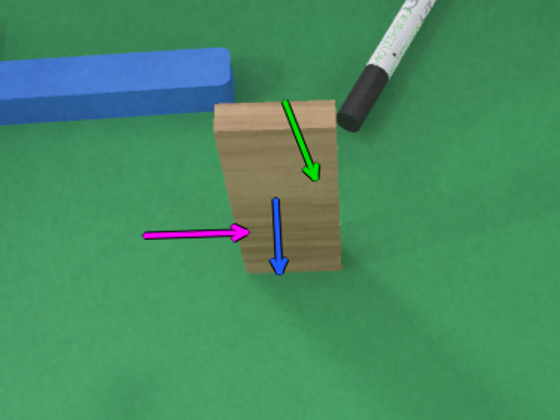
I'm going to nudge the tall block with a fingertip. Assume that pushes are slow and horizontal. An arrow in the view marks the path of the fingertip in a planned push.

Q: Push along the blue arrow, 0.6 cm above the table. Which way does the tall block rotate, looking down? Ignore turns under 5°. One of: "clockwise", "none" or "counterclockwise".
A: counterclockwise
